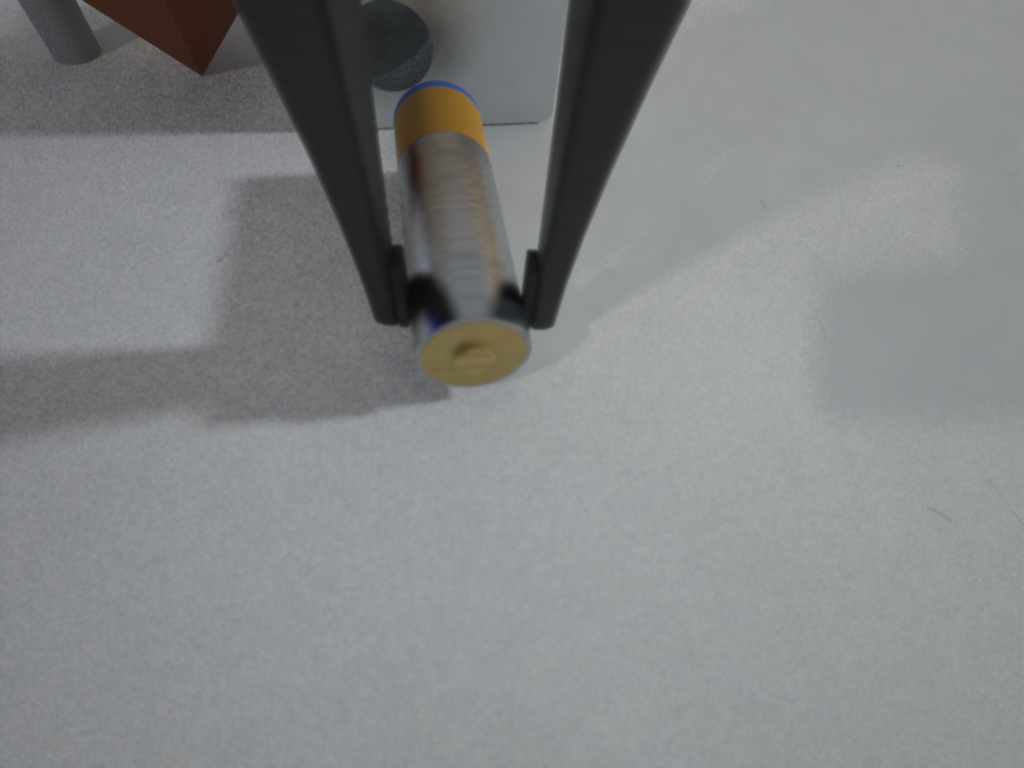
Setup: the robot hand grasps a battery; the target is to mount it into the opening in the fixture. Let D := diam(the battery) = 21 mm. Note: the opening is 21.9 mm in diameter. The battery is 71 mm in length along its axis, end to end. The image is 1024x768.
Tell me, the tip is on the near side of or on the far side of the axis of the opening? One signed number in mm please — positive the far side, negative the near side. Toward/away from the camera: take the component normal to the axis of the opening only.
8.1
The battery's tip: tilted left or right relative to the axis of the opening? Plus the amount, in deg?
0 degrees
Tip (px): (437, 122)
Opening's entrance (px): (388, 48)
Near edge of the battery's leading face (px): (433, 79)
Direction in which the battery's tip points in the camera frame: [-0.16, -0.84, 0.52]
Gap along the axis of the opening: 19.1 mm
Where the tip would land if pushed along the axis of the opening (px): (430, 78)
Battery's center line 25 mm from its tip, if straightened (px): (447, 190)
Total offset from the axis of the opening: 12.5 mm
